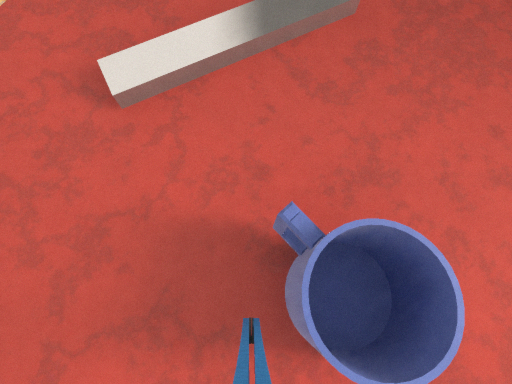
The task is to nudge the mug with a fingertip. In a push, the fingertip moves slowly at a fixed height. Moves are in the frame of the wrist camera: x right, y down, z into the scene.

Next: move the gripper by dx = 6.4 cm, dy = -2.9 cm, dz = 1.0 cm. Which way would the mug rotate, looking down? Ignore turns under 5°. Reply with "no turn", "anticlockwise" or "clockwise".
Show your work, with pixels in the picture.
The push goes from (251, 320) to (359, 263).
In the picture, it goes mostly right.
The center of mass is at (346, 288). Projected to the push's height, it's at (358, 288).
The push's line passes above the center of mass.
Pushing right, above the center of mass, turns it clockwise.
Answer: clockwise
